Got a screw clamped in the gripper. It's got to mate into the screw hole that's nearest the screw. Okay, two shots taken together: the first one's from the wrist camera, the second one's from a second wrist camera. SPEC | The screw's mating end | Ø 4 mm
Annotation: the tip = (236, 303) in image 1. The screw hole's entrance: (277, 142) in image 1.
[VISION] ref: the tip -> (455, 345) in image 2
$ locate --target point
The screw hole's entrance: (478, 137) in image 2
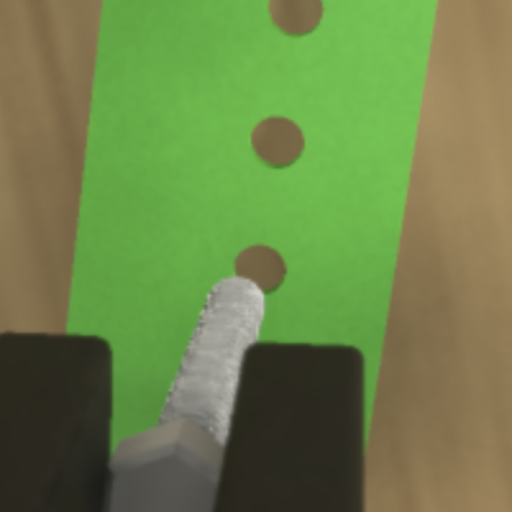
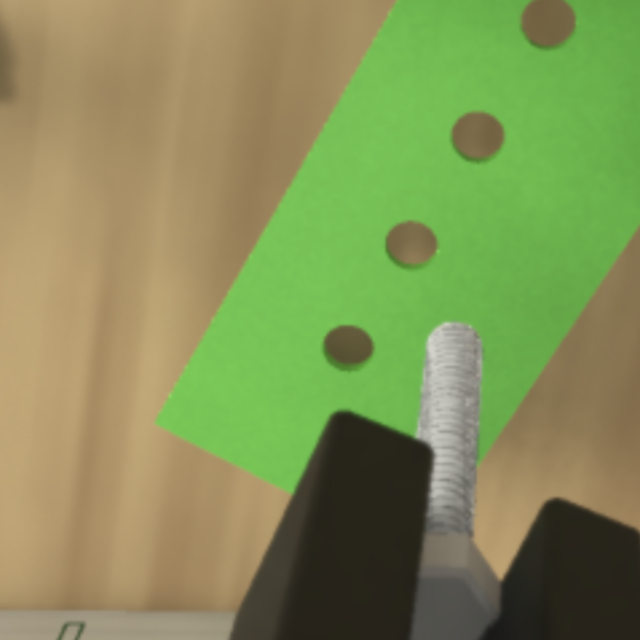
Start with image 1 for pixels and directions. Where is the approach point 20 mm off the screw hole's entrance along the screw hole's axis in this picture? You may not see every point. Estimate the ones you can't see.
(264, 205)
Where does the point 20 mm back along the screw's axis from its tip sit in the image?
(197, 420)
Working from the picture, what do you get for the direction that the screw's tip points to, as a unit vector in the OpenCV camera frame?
[0.04, -0.20, 0.98]
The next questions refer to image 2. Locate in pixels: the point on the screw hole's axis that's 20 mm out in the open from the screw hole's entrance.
(467, 214)
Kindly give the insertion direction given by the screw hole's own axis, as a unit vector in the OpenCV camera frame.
[0.00, -0.41, 0.91]
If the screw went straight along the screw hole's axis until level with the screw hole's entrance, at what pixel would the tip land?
(480, 143)
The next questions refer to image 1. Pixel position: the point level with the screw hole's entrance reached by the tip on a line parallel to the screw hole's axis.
(272, 137)
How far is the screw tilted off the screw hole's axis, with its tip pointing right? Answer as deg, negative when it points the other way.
2
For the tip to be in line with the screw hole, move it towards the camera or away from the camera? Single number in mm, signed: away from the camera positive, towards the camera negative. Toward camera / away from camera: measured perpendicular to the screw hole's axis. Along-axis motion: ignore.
0
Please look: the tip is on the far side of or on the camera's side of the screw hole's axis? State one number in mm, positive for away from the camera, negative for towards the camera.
0
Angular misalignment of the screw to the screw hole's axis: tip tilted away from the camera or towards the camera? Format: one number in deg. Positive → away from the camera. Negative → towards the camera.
1
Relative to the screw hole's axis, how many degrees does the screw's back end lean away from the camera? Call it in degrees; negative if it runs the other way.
-1
